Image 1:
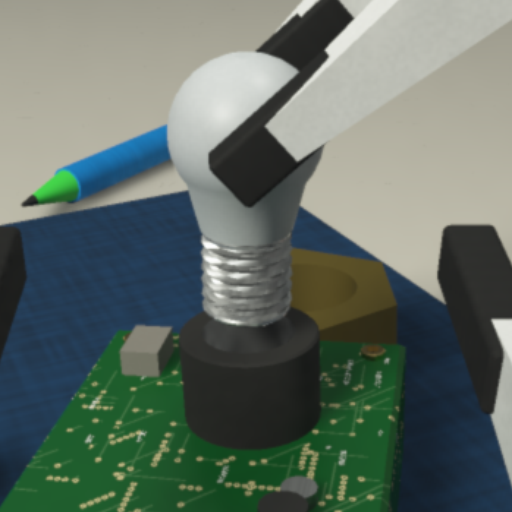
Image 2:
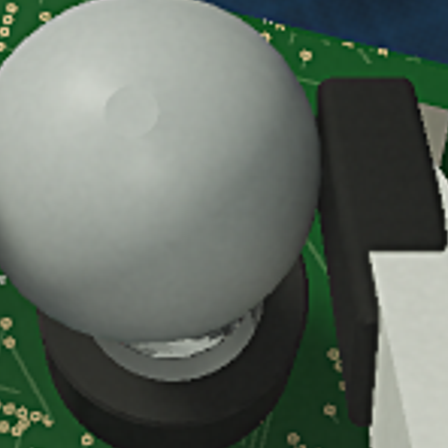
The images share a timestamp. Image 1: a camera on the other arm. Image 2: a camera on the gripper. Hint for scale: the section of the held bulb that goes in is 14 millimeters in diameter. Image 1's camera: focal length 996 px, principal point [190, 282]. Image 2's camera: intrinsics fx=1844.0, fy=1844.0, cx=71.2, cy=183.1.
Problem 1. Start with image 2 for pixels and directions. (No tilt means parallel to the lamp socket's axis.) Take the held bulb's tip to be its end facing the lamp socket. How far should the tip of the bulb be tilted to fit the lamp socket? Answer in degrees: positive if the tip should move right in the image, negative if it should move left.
-3.9°
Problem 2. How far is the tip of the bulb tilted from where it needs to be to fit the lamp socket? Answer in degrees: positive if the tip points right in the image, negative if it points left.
+3.9°
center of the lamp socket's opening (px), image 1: [248, 330]
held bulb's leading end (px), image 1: [246, 306]
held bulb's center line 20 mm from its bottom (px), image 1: [246, 188]
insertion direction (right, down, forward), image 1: [0.07, 0.91, 0.41]
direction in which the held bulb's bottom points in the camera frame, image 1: [0.03, 0.88, 0.47]
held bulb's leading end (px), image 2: [170, 275]
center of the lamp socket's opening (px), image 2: [171, 291]
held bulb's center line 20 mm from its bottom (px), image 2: [153, 205]
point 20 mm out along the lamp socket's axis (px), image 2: [175, 215]
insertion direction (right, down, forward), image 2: [0.04, 0.32, 0.95]
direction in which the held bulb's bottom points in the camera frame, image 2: [0.11, 0.29, 0.95]
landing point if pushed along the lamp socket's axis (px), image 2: [169, 290]
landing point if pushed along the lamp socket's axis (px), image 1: [248, 331]
